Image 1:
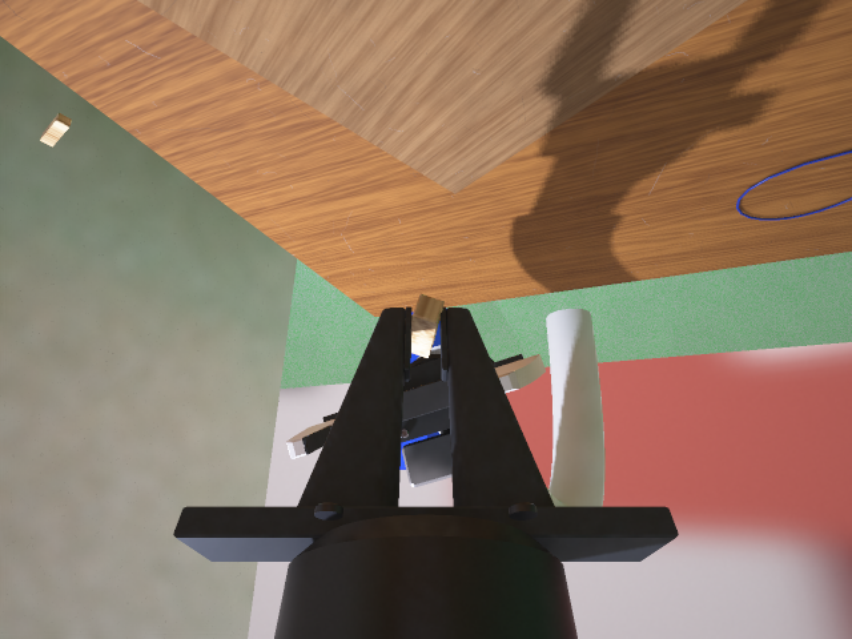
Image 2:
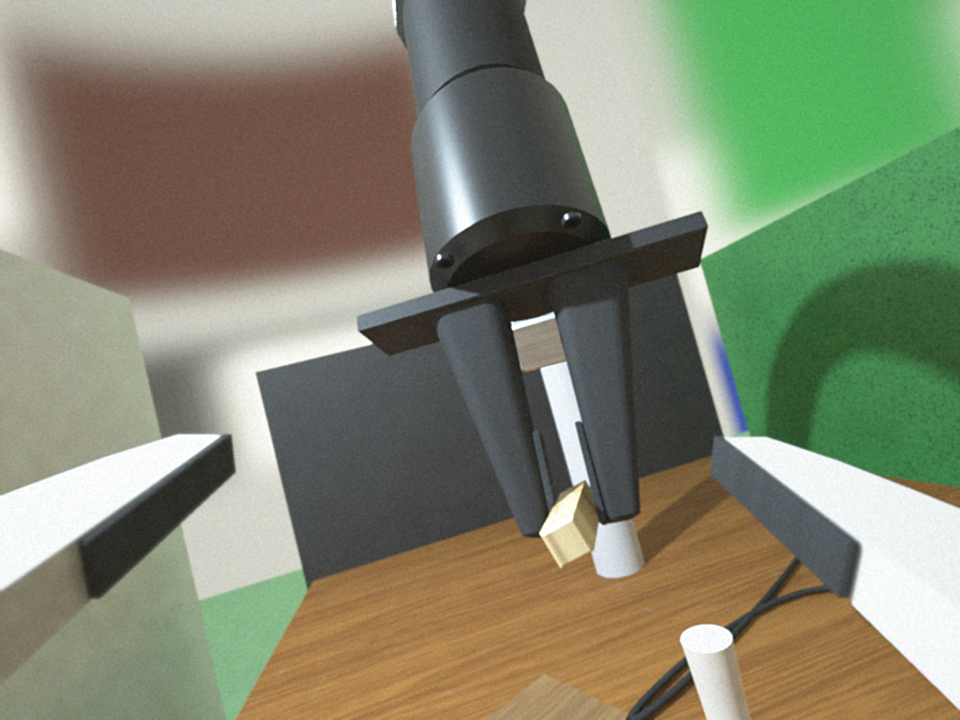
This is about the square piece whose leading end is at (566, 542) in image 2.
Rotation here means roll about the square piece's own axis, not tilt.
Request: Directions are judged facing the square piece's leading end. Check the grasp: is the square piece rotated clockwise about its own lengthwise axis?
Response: No
